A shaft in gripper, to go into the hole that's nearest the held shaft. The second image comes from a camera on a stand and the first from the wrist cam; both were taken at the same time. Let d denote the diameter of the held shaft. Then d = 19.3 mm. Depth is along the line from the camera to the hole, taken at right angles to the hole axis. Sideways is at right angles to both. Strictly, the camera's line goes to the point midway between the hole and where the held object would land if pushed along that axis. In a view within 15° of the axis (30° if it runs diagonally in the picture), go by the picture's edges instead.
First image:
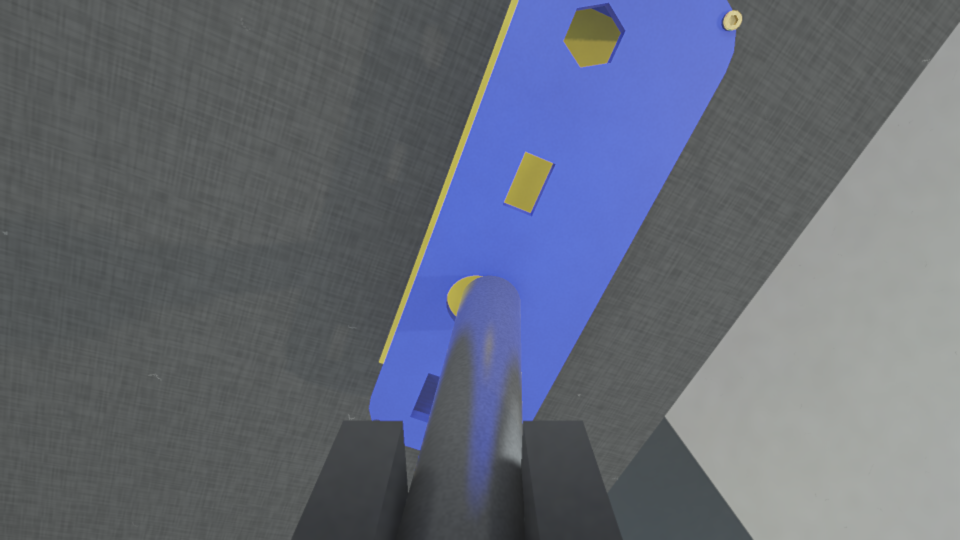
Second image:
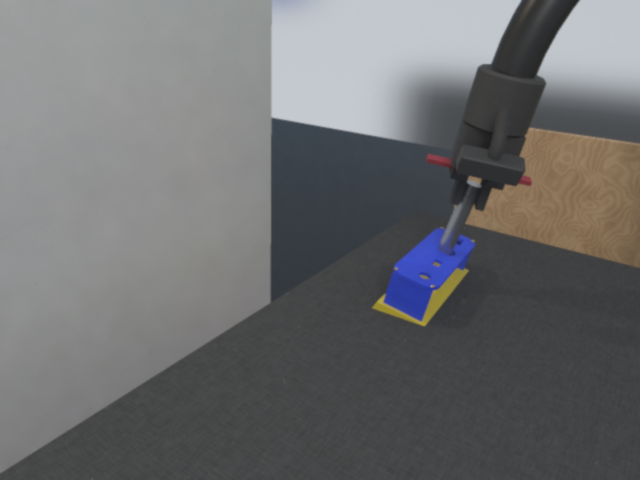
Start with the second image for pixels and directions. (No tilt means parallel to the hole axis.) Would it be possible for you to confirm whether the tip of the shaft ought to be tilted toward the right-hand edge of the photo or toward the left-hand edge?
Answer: It ought to be tilted toward the right-hand edge.
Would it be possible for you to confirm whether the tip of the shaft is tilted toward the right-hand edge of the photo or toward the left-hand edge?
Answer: It is tilted toward the left-hand edge.
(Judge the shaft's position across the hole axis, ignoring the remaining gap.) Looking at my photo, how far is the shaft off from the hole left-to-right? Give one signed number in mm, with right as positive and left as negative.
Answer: -4.4 mm
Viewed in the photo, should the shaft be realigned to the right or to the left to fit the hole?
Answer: Right
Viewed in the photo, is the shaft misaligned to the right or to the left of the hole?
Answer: Left
